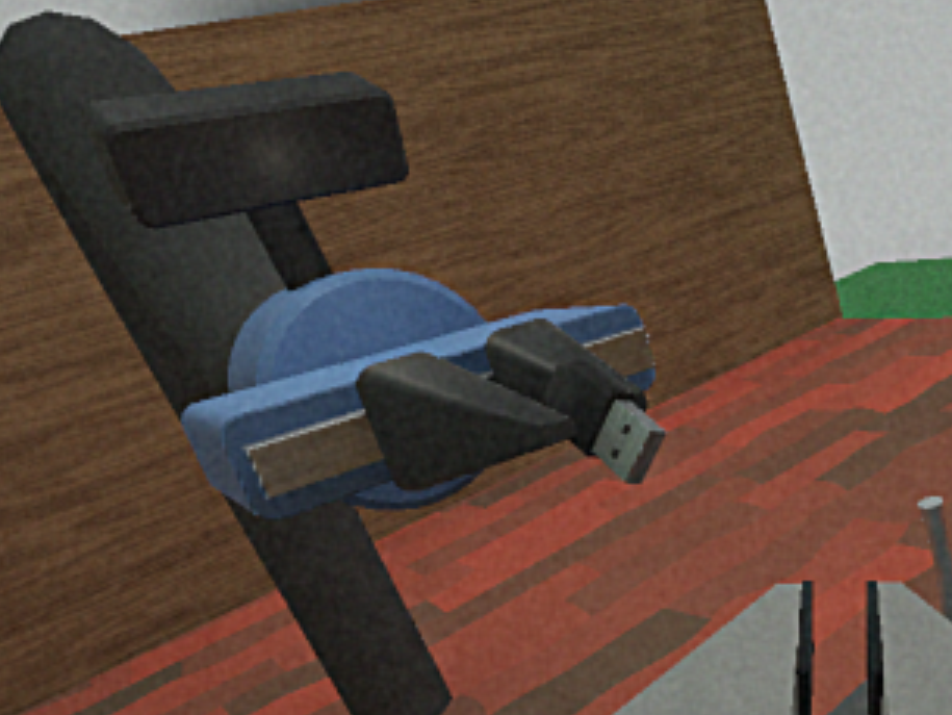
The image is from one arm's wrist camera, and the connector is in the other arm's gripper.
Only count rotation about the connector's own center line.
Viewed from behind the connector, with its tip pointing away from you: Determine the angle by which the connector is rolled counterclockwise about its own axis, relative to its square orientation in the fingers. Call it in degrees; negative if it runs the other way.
+29
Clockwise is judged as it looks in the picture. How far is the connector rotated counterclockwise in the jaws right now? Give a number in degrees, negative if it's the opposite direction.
-29
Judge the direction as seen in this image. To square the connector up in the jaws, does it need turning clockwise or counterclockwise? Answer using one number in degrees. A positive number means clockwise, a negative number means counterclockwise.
-29
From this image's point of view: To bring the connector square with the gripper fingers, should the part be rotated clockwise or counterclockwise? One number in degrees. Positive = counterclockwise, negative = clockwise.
+29
